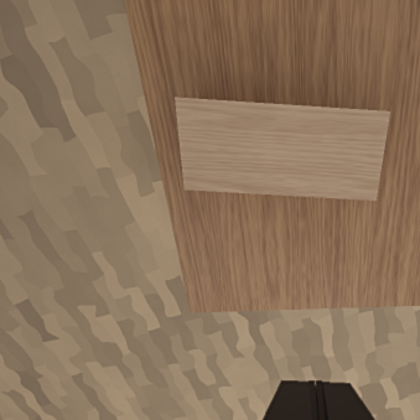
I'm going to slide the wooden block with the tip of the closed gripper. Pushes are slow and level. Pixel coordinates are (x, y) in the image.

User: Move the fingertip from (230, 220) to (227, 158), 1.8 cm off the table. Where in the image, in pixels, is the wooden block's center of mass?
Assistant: (283, 150)

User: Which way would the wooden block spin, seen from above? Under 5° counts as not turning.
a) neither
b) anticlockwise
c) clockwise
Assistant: c
